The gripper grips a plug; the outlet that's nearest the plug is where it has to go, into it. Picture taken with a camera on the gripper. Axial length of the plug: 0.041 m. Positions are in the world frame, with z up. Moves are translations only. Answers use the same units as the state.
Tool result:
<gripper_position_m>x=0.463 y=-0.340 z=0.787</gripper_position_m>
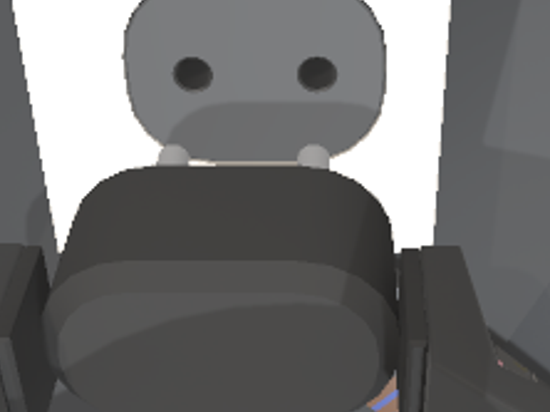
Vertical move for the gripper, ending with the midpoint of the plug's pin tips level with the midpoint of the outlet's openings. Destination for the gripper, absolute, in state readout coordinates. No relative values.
x=0.463 y=-0.340 z=0.764
